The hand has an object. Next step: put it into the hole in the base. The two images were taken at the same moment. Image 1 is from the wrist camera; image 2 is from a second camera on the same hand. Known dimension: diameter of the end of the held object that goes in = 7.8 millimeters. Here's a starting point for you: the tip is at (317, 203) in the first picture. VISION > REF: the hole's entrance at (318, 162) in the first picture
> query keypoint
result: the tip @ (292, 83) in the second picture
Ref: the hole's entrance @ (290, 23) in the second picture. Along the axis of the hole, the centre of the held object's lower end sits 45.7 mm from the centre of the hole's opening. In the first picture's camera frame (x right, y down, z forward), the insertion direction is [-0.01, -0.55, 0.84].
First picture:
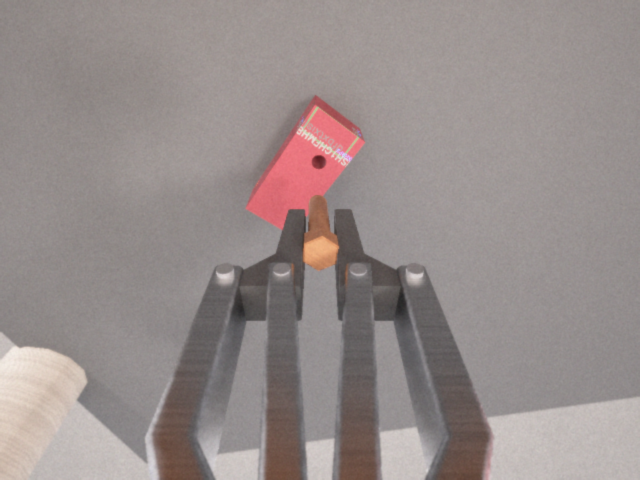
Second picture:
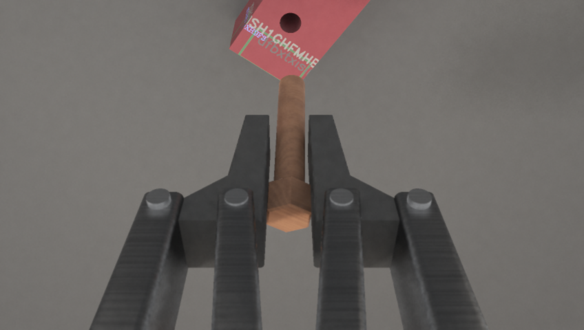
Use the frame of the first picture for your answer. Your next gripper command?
Tilt the object's tail end 9° further from the camera, pivoting on its tip. Move the object 0.6 mm to the right and 1.2 mm nearer to the camera. Then slide it straight in.
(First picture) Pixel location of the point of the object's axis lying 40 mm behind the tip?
(319, 242)
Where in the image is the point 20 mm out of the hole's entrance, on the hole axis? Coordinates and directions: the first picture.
(319, 176)
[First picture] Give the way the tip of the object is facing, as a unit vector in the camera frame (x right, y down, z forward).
[-0.02, -0.41, 0.91]
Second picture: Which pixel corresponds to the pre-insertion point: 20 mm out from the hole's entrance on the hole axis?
(290, 47)
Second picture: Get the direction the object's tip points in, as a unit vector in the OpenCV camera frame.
[0.02, -0.75, 0.66]
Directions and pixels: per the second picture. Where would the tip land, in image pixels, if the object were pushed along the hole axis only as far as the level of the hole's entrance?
(292, 20)
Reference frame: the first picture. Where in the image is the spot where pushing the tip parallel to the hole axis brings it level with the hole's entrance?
(317, 164)
